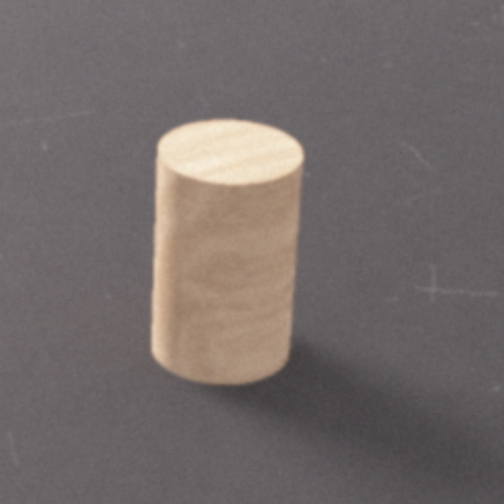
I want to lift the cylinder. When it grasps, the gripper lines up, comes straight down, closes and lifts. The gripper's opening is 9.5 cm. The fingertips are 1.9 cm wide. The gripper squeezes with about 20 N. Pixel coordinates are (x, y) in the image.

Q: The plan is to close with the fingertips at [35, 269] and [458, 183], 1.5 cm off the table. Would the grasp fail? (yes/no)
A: yes
